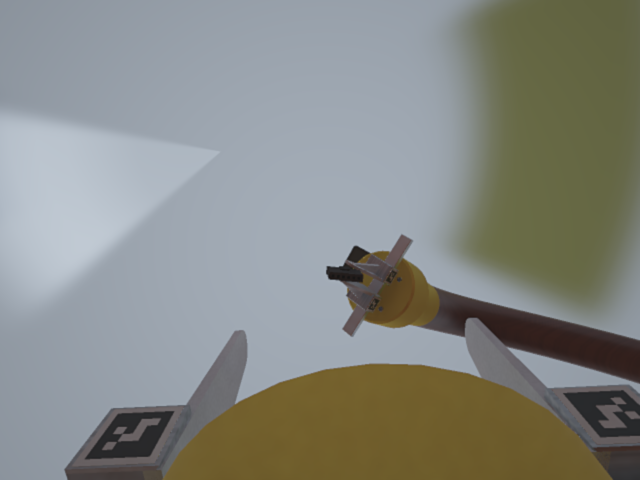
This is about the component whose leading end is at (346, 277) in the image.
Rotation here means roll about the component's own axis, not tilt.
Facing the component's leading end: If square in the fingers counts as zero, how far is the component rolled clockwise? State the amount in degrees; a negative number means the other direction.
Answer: -26

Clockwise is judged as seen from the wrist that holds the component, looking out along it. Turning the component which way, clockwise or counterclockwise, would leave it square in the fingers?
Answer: Counterclockwise

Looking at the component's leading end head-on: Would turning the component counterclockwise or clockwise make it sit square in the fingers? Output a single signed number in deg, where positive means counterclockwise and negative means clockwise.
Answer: -26
